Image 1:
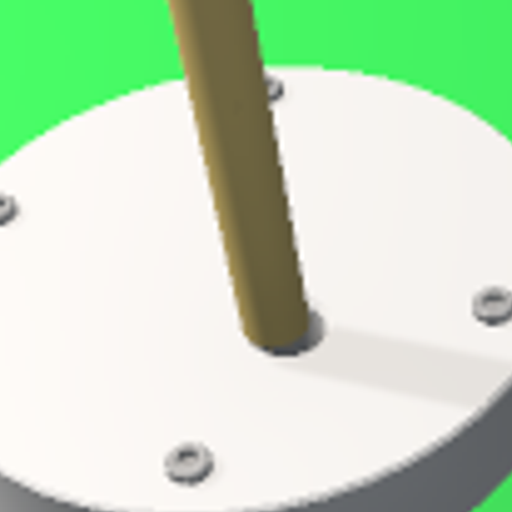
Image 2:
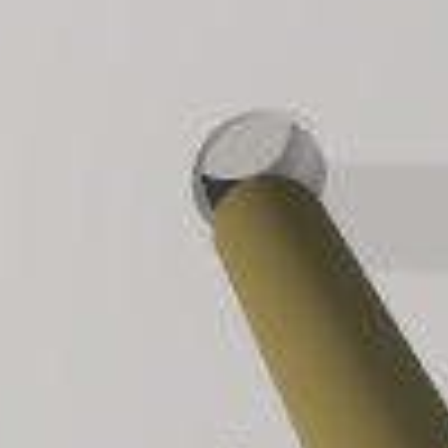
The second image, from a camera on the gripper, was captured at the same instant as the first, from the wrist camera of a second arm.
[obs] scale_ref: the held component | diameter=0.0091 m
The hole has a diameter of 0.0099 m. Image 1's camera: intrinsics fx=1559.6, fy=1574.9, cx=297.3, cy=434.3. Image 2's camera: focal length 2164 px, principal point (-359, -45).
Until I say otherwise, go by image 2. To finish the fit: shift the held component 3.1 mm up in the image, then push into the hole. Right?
Yes. It's already straight, so go ahead.
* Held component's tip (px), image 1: (276, 323)
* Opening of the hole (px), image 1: (289, 325)
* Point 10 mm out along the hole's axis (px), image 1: (279, 268)
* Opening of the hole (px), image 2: (266, 179)
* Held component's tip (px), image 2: (269, 228)
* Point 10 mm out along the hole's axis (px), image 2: (292, 220)
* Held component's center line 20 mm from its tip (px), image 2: (318, 321)
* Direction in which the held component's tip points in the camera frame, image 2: [0.11, -0.20, 0.97]
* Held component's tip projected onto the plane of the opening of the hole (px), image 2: (262, 216)
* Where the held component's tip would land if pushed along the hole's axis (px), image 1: (278, 340)

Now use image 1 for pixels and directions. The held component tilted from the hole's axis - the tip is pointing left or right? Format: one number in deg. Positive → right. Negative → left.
1
